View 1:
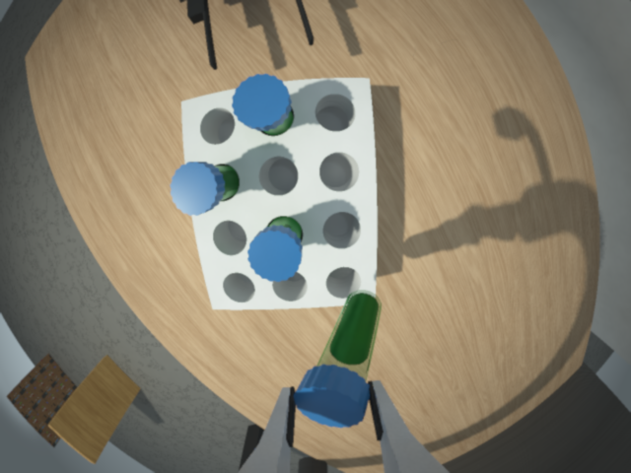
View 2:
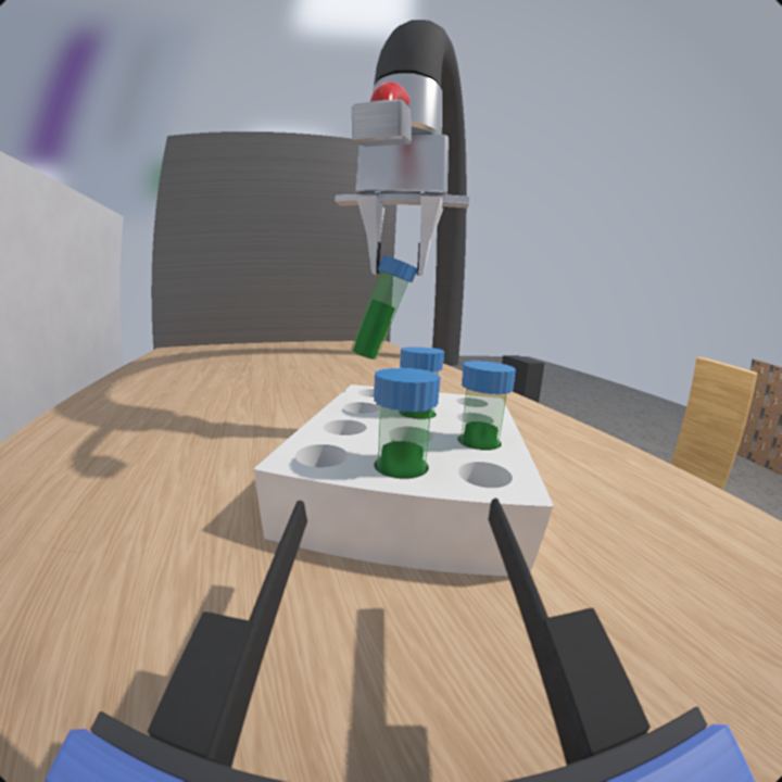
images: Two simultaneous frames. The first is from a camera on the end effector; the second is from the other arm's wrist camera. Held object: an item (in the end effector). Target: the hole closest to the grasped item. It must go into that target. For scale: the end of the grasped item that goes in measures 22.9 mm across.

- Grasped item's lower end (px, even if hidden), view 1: x=363, y=304
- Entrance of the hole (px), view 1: x=343, y=283
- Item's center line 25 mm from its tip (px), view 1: x=356, y=329
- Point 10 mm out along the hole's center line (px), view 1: x=345, y=289
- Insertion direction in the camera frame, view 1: [0.00, -0.30, 0.95]
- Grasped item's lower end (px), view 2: x=363, y=354
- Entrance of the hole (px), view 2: x=373, y=393
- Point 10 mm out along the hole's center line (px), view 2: x=374, y=381
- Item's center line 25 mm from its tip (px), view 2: x=375, y=325
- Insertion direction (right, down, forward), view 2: [-0.05, 0.96, 0.26]
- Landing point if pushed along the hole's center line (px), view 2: x=362, y=391
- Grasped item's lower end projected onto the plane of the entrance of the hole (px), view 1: x=356, y=282
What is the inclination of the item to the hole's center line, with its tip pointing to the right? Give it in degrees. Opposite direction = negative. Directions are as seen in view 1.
18.8
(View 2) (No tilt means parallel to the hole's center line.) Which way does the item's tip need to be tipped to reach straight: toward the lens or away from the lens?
Toward the lens, by 3.7°.
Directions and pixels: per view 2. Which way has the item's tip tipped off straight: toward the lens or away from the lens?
Away from the lens, by 3.7°.
